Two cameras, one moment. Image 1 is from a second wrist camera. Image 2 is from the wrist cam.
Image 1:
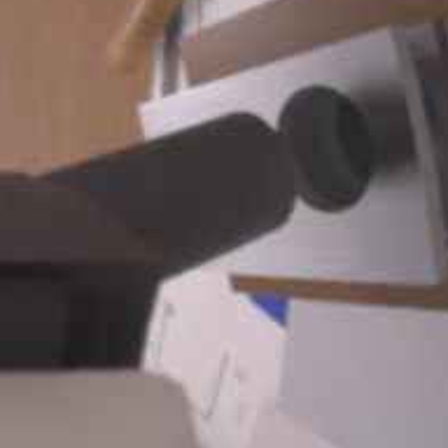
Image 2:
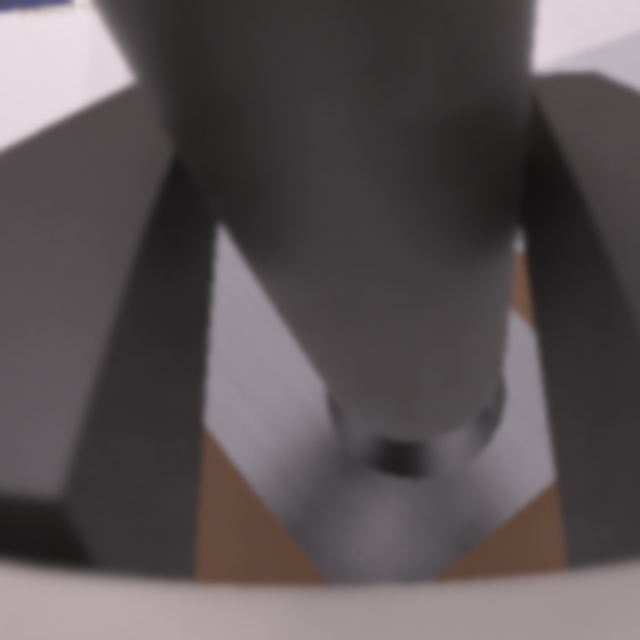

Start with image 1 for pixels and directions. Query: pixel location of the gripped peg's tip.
[257, 169]
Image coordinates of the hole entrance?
[321, 149]
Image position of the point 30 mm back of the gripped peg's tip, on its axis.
[158, 208]
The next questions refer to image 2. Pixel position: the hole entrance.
[416, 392]
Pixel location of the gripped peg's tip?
[413, 355]
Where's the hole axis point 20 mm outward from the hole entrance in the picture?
[420, 367]
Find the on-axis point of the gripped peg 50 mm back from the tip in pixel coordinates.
[387, 249]
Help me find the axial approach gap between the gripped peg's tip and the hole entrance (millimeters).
23.3 mm
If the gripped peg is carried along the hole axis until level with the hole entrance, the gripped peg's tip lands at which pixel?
[409, 385]
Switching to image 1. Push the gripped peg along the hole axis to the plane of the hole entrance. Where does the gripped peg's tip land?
[316, 150]
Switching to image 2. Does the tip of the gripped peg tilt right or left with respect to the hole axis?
Right
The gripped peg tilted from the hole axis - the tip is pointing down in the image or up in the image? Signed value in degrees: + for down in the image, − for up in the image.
0
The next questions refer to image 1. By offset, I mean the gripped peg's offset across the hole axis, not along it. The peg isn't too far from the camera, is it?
Yes, it is.
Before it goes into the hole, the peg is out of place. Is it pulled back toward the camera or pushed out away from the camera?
Pushed out
